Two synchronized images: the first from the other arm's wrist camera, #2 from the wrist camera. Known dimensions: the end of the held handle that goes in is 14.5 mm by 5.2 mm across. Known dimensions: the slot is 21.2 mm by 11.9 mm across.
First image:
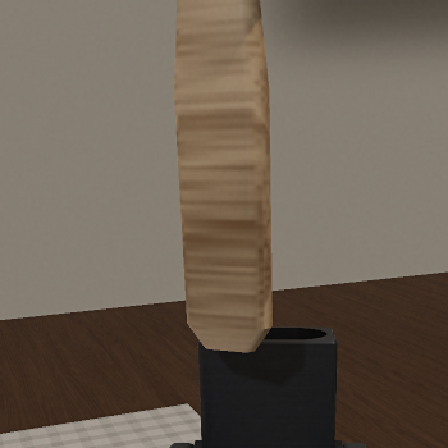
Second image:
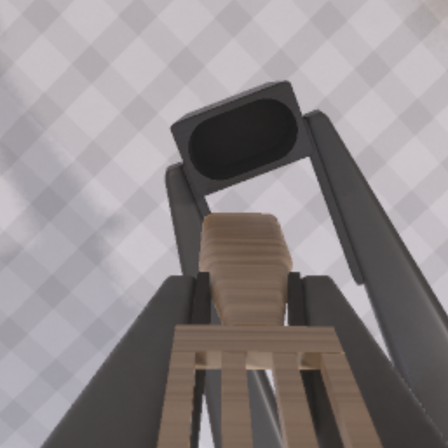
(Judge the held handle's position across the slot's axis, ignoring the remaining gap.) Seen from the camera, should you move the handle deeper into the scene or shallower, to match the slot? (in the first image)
Deeper
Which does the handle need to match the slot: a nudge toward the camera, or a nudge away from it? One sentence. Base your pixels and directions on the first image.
It needs a nudge away from the camera.
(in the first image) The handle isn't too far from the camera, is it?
No, it isn't.
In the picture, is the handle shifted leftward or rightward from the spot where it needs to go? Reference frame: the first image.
It's shifted leftward.
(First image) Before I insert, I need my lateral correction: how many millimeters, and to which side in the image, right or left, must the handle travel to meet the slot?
6.5 mm, right
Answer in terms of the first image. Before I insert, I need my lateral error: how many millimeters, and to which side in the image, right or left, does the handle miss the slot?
6.5 mm, left
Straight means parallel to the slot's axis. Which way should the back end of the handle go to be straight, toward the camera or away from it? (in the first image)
Away from the camera, by 2.3°.
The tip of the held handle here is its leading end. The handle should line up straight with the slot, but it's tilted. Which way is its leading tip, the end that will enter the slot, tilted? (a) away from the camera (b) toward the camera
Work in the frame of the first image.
a
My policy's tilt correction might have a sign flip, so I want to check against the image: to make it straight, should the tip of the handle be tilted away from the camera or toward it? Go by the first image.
The tip should be tilted toward the camera.
